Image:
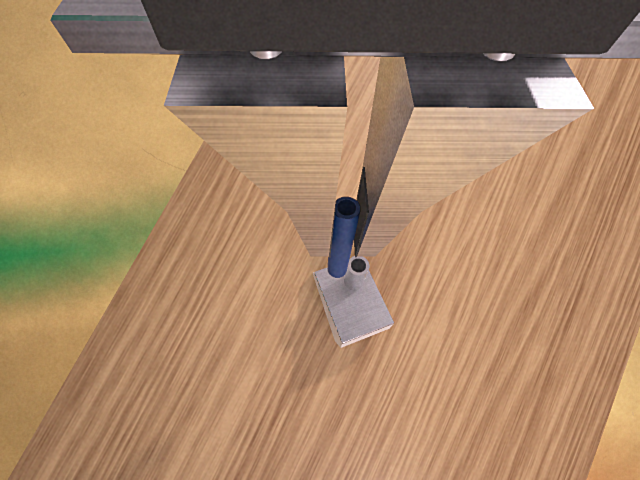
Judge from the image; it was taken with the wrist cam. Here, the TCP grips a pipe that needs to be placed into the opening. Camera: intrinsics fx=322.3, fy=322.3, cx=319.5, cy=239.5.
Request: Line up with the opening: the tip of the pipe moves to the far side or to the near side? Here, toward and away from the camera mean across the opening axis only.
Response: far side
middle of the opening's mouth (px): (358,265)
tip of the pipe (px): (337,268)
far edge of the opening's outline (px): (360,258)
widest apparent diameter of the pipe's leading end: 20 px
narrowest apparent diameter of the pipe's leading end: 18 px
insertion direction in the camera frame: [-0.01, 0.47, 0.88]
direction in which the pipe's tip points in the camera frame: [-0.01, 0.47, 0.88]
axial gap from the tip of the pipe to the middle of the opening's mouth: 44.8 mm
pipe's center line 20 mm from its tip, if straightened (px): (340,249)
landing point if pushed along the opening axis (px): (332,299)
